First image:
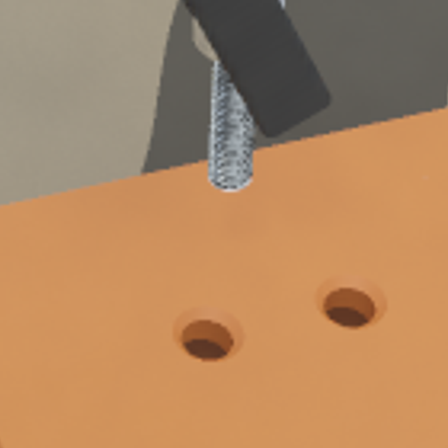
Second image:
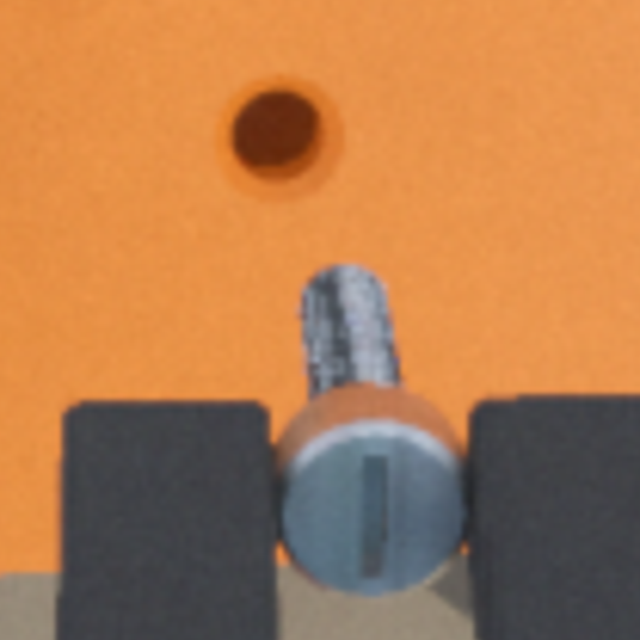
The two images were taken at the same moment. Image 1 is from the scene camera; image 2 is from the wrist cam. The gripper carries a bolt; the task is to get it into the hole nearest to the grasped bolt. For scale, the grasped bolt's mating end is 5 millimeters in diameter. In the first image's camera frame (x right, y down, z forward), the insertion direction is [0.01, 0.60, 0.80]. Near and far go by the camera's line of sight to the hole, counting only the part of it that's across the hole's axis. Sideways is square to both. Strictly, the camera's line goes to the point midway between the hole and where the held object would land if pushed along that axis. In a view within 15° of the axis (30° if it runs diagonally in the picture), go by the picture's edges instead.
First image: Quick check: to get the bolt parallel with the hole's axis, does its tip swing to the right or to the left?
Left

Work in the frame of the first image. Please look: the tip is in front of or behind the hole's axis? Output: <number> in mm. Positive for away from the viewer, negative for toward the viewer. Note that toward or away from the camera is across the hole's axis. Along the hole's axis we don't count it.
-1.0

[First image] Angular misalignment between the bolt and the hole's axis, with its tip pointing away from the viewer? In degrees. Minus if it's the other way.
-2

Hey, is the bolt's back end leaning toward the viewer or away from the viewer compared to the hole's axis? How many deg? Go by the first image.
2 degrees away
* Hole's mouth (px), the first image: (208, 333)
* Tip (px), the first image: (229, 177)
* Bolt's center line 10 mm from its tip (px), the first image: (233, 113)
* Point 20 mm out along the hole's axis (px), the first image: (232, 223)
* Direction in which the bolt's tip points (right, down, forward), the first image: [0.11, 0.64, 0.76]
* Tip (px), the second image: (343, 302)
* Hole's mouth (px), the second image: (279, 140)
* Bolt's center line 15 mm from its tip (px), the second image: (358, 414)
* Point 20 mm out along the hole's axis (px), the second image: (320, 228)
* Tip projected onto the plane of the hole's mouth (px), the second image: (281, 167)
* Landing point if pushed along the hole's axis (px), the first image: (194, 337)

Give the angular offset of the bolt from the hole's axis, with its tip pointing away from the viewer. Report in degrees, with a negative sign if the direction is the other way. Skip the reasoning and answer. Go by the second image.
-2

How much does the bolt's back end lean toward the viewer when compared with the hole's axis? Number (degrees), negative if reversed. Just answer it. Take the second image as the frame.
-2
